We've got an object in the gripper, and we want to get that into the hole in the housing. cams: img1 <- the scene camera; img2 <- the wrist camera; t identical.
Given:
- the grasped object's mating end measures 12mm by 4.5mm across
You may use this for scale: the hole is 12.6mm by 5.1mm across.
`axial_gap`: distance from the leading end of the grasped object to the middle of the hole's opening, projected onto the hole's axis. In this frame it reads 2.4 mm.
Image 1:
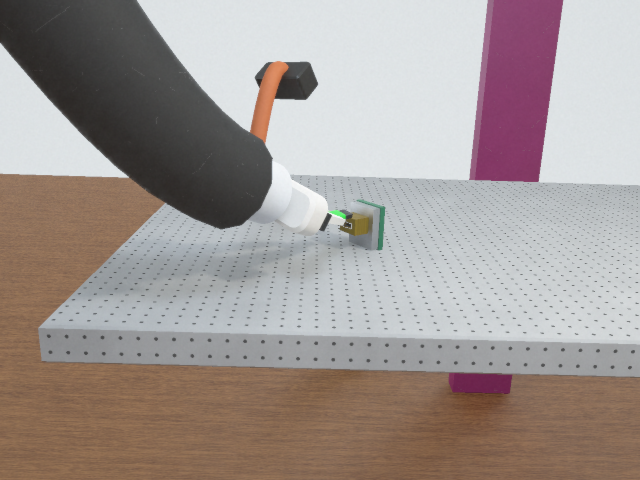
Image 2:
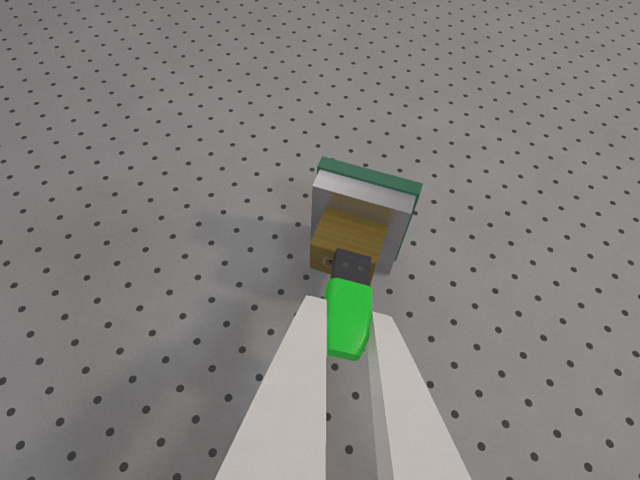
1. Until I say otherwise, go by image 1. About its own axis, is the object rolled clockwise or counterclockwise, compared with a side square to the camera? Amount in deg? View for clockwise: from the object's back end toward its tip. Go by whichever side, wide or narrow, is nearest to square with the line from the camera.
Hard to tell from this view: probably between 53° clockwise and 21° clockwise. I'd look again from closer, or from another side.
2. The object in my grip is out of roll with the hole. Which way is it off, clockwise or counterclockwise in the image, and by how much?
Clockwise, by 13°.
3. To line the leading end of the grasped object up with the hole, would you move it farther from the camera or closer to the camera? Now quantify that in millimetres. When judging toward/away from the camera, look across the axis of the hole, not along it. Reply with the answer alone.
7.7 mm farther
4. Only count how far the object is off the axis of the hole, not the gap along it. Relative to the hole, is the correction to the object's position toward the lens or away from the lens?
Away from the lens
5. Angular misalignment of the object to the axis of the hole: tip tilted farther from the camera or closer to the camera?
farther
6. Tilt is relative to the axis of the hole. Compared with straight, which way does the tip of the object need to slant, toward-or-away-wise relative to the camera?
Toward the camera
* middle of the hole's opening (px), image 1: (347,225)
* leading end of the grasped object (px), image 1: (348,213)
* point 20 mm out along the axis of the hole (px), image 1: (331,227)
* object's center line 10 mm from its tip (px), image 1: (341,215)
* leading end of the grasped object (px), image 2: (352,255)
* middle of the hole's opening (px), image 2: (340,266)
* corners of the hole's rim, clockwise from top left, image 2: (324,257), (358,267), (356,275), (324,264)
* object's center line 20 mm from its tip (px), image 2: (346,309)
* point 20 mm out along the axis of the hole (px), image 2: (323,314)
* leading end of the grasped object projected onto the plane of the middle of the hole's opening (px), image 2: (354,249)
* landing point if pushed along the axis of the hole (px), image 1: (350,213)
